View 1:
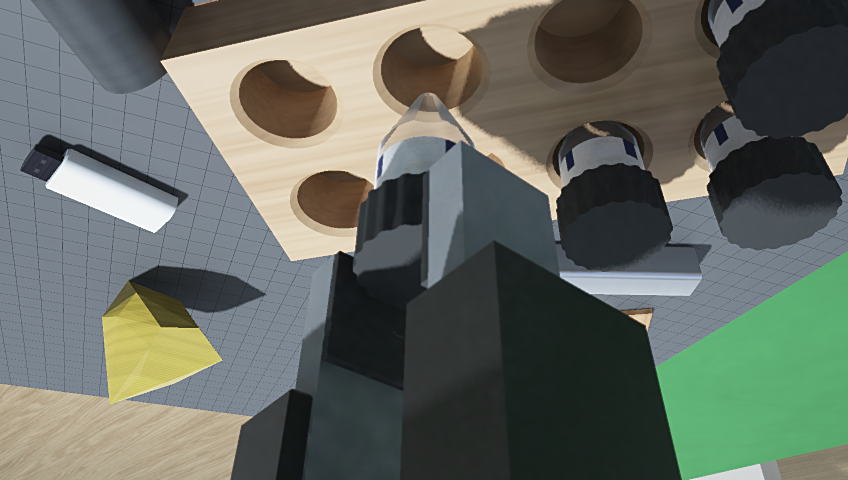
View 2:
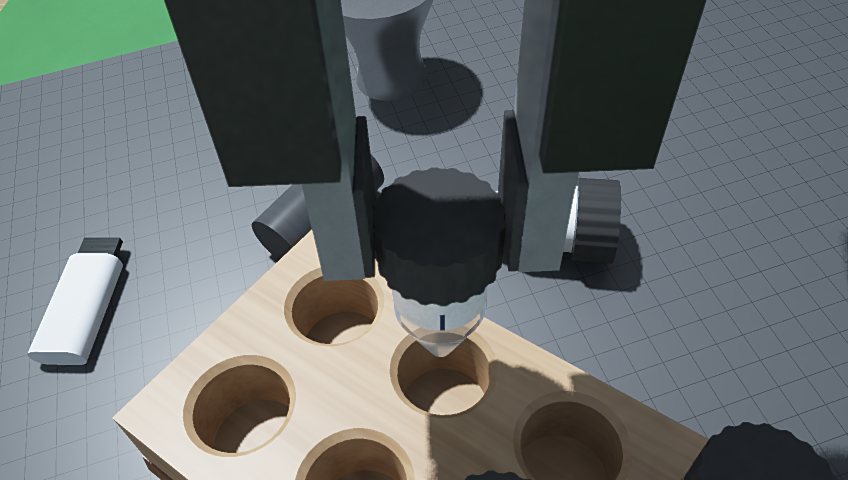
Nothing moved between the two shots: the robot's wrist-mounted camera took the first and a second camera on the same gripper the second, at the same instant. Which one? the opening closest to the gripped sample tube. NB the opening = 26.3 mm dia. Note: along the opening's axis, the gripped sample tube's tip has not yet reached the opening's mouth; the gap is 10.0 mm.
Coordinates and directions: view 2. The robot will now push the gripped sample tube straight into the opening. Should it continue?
Yes. It's lined up and straight, so slide it straight in.
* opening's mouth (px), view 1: (431, 76)
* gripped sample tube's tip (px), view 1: (428, 101)
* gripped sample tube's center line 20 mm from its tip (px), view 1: (427, 157)
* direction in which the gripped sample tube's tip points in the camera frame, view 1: [0.01, -0.76, 0.65]
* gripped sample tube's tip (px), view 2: (440, 347)
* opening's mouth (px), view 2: (443, 368)
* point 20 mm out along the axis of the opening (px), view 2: (443, 328)
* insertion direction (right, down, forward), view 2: [0.02, 0.65, 0.76]
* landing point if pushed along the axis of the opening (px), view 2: (441, 366)
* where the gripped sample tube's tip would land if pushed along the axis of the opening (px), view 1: (428, 77)
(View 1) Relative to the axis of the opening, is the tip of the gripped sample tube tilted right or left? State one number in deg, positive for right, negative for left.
0
